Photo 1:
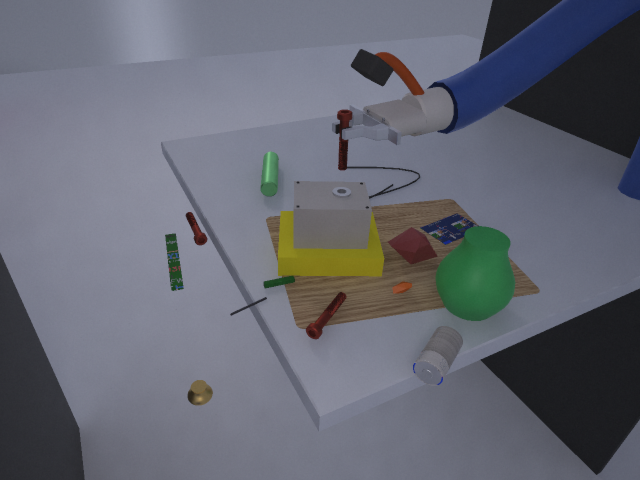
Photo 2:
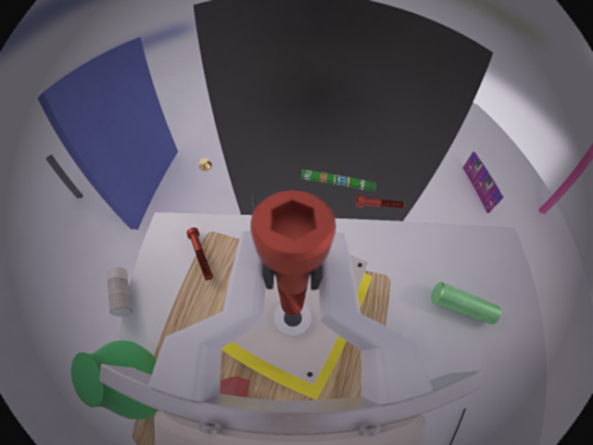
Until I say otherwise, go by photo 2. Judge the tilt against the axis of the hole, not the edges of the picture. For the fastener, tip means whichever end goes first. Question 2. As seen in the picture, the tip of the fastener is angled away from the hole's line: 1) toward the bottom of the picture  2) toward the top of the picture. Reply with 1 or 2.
1
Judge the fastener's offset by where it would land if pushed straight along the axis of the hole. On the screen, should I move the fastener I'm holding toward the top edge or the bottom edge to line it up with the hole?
bottom
